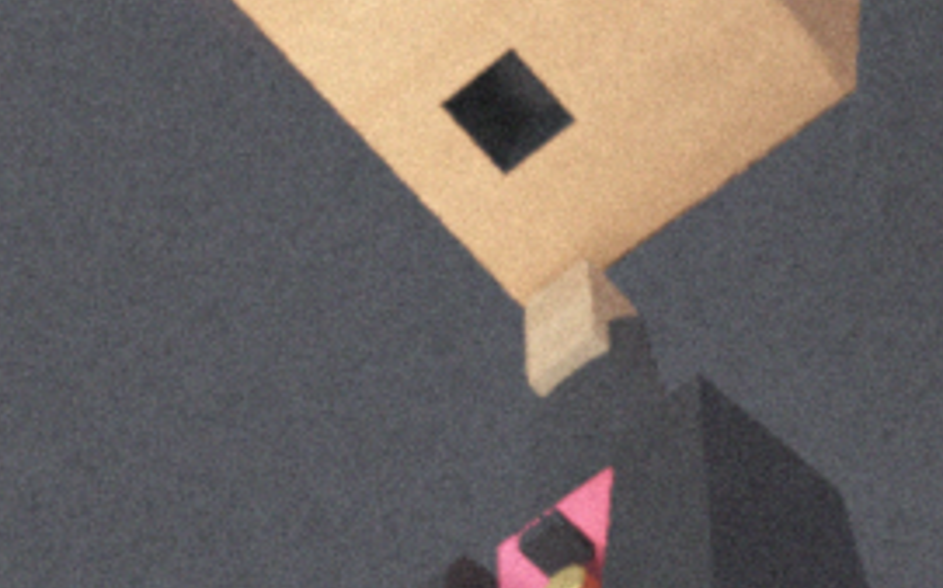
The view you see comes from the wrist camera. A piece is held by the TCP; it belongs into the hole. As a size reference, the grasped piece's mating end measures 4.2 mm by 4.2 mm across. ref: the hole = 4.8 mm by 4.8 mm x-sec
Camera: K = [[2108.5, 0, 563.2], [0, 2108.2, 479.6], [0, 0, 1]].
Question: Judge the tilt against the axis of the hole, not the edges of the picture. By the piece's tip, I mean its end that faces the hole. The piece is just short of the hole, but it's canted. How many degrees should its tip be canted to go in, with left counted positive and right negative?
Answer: -9.2°
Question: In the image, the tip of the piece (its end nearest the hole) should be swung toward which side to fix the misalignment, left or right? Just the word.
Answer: right
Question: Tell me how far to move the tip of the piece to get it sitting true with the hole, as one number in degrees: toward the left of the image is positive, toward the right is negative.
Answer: -9.2°
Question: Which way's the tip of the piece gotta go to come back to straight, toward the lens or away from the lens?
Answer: Toward
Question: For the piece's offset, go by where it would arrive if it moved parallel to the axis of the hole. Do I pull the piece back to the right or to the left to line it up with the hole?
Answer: left
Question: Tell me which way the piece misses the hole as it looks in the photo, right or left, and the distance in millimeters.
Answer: Right, 7 millimeters
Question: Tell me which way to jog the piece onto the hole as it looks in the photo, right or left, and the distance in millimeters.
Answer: Left, 7 millimeters
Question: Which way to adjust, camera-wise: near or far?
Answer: Near.
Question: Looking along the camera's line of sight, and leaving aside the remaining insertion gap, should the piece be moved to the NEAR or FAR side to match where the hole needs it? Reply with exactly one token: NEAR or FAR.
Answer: NEAR
